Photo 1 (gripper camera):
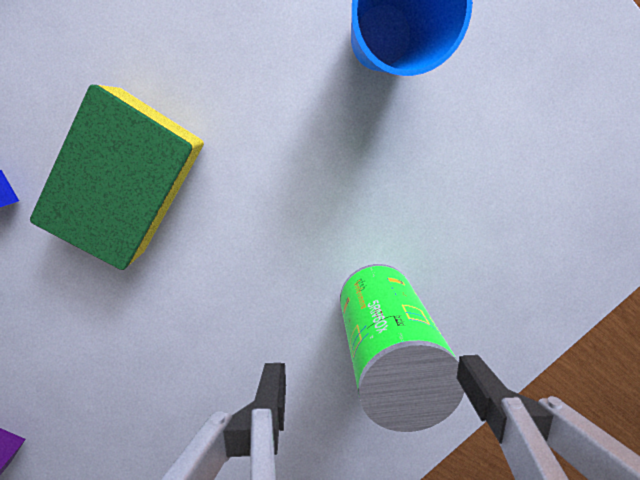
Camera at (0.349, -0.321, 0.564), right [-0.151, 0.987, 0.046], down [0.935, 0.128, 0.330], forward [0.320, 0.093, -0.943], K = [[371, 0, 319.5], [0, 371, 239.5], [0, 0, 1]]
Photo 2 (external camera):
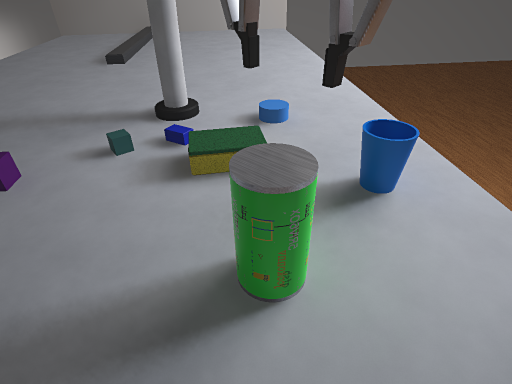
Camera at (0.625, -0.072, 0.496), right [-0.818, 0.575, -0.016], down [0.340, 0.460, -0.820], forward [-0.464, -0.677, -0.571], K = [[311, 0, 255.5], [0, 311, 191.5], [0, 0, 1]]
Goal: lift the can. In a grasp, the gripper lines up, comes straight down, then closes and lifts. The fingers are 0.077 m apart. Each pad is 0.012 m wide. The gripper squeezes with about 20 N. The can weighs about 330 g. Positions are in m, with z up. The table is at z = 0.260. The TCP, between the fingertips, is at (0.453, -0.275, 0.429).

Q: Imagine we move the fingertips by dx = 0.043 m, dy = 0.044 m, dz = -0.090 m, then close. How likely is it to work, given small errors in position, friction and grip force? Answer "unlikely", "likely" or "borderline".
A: likely

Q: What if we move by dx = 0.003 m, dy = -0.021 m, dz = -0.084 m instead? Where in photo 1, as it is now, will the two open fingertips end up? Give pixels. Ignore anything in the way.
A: (258, 287) and (376, 283)

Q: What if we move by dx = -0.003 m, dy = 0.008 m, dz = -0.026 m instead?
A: (304, 335) and (454, 330)
